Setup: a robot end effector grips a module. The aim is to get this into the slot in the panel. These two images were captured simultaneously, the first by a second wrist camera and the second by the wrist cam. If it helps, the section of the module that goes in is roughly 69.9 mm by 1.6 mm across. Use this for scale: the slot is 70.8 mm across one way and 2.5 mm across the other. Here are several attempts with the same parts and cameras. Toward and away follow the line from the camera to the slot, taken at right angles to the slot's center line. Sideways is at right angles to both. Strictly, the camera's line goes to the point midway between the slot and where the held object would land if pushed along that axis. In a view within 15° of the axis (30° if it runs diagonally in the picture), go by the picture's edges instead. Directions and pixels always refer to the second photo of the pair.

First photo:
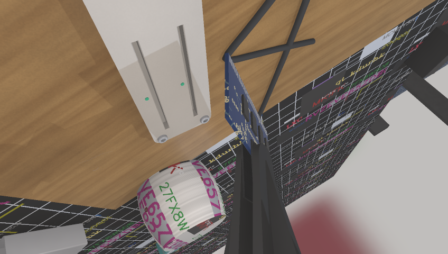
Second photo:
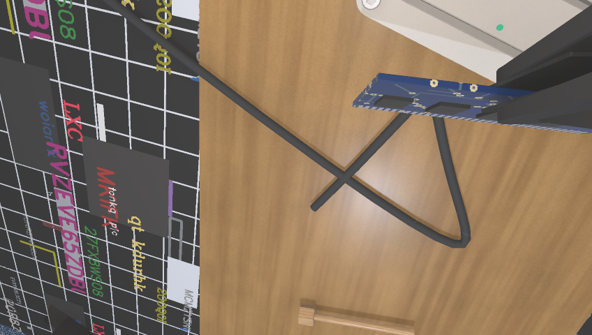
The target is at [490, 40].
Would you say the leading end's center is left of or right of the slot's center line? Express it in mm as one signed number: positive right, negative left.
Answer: -8.7

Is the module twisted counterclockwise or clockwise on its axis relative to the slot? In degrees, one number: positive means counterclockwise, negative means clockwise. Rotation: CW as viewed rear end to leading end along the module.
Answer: 21

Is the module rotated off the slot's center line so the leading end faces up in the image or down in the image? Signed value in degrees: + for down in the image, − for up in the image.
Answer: 26

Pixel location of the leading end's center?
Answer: [467, 117]

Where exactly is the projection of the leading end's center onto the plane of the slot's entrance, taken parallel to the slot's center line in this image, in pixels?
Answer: [452, 96]

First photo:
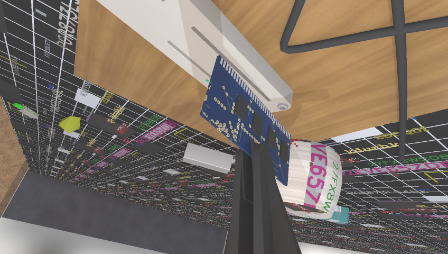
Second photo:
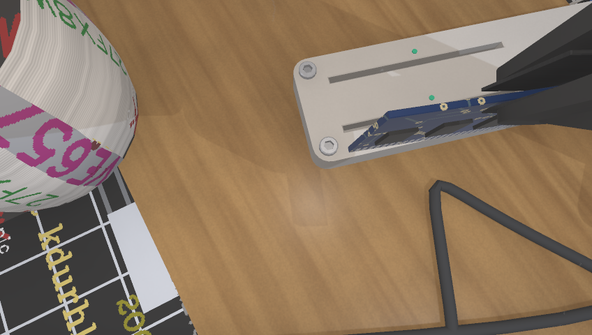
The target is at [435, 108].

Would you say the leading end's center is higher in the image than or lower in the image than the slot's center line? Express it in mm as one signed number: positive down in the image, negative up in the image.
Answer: 11.0

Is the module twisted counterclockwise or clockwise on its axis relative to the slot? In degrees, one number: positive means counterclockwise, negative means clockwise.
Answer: -3

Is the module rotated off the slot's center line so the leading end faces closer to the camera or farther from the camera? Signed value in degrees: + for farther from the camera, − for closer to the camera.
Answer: -1

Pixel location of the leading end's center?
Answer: [459, 131]

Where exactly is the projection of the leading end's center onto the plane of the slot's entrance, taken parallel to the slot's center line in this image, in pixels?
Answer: [432, 152]

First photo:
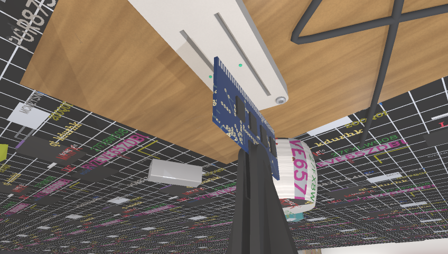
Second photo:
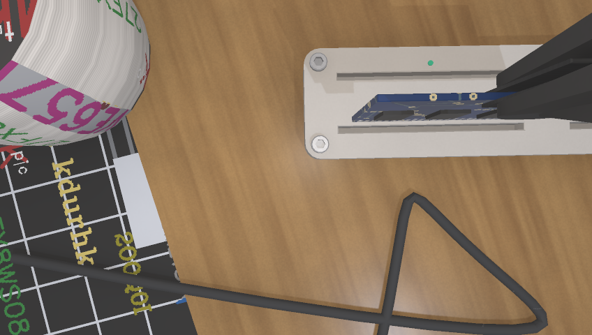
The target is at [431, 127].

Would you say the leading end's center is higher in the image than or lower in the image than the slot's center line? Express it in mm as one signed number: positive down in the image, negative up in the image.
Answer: 0.0

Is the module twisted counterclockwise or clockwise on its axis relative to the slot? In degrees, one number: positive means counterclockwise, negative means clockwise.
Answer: 0

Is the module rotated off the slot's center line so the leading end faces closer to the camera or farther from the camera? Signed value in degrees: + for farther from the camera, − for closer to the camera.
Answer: 0

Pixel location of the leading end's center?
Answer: [467, 117]

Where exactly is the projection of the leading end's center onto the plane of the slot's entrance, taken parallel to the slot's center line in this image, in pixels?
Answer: [431, 127]

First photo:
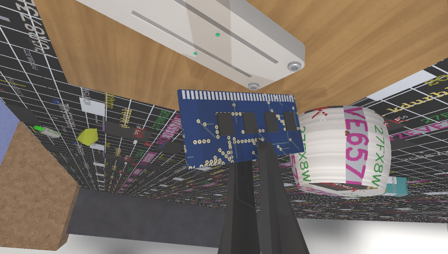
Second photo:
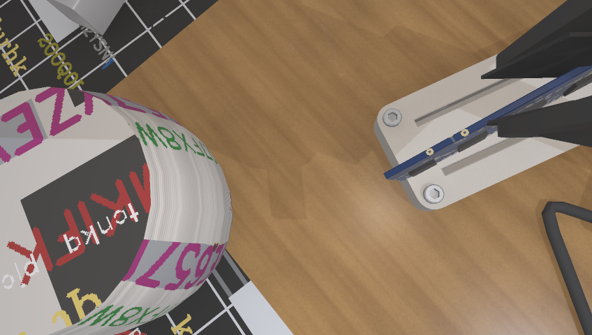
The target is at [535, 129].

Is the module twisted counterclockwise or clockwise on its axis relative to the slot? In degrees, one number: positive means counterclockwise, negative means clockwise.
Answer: 2

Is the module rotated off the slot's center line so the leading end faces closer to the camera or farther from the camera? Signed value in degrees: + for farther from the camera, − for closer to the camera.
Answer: 20

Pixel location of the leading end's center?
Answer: [509, 121]

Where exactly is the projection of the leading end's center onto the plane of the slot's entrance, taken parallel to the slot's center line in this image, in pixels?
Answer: [477, 141]

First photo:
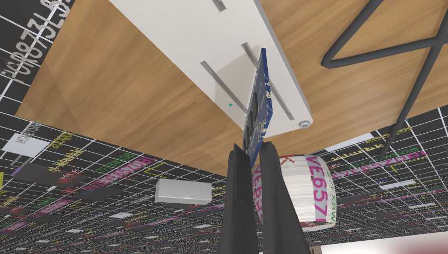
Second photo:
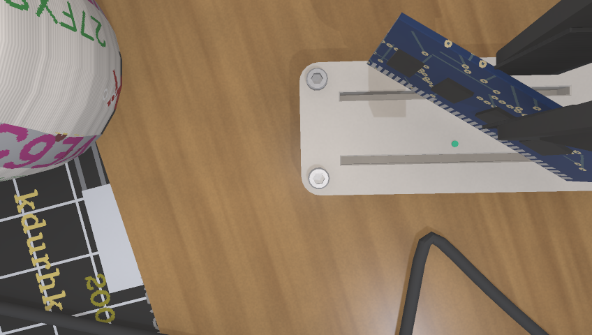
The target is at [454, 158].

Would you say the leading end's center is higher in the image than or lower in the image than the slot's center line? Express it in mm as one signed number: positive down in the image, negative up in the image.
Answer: -11.0

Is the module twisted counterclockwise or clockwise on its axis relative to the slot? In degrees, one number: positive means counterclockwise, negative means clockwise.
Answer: -31

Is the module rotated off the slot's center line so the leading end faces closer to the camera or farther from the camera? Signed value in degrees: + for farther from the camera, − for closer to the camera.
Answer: -2

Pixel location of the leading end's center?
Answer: [467, 120]

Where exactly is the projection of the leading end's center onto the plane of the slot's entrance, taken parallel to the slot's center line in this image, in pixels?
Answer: [462, 121]

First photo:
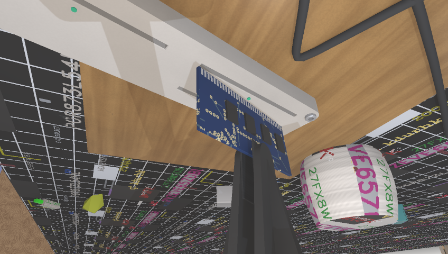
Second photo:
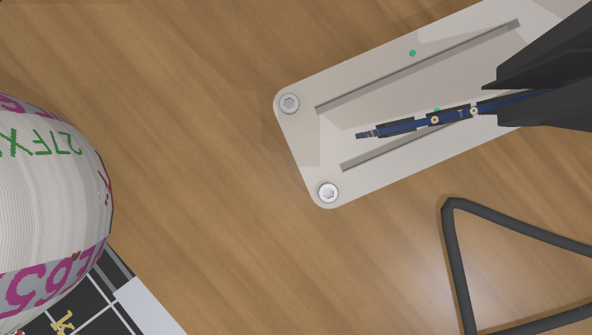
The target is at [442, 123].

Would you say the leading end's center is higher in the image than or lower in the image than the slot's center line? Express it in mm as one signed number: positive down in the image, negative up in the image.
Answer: -1.9

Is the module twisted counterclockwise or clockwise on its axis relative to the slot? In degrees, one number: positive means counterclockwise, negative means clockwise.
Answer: -11

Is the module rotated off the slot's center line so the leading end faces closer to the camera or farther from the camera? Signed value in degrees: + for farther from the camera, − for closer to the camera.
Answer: 1

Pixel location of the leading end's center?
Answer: [468, 110]

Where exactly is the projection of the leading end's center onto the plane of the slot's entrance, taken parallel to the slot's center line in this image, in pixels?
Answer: [458, 113]
